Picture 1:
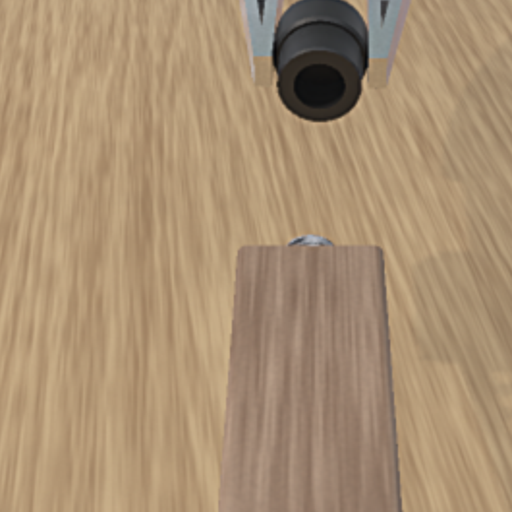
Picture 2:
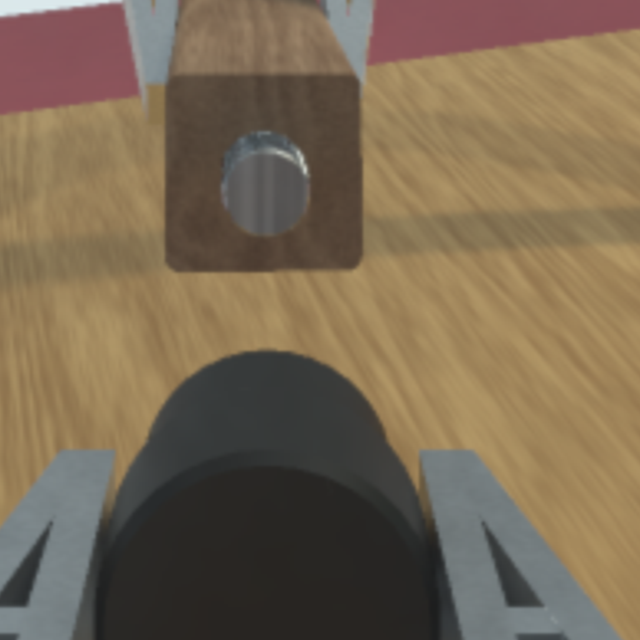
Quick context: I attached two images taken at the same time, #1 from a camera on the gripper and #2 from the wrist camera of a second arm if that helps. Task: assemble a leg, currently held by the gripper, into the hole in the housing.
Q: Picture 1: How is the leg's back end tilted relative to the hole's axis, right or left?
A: right
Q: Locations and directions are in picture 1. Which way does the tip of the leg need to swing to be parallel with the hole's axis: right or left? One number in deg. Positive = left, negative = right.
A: -1.9
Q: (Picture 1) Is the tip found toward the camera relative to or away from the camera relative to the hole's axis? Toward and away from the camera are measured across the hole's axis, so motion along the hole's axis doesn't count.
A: toward
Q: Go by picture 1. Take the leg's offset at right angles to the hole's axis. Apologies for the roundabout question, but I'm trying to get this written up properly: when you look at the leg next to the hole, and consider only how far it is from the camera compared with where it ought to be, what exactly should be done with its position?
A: Move it farther from the camera
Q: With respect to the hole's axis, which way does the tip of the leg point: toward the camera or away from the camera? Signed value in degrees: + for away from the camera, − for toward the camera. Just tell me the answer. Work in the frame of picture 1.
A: -1.7
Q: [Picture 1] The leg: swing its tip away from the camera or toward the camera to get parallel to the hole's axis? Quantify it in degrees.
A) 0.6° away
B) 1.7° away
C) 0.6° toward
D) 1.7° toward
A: B
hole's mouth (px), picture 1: (319, 86)
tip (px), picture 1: (310, 256)
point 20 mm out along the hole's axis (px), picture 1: (316, 136)
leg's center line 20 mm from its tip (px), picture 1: (310, 342)
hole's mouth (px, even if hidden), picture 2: (267, 472)
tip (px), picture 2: (266, 193)
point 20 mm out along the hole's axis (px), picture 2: (267, 378)
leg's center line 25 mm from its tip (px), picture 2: (260, 147)
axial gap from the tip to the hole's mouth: 64 mm
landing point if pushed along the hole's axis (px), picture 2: (266, 413)
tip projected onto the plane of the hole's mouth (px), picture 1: (319, 68)
